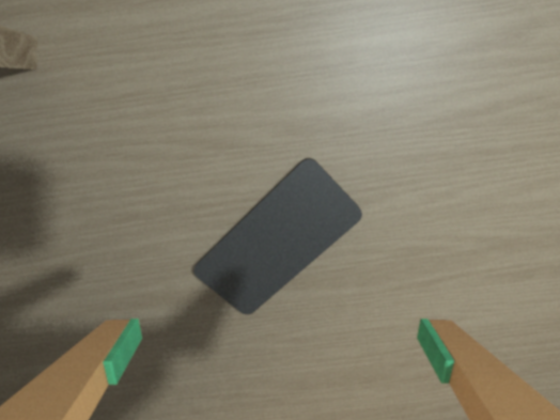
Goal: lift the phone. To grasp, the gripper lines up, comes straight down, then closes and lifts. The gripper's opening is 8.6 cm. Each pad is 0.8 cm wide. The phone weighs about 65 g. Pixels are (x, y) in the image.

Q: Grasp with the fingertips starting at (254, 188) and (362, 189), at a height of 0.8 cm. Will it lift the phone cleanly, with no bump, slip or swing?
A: No.
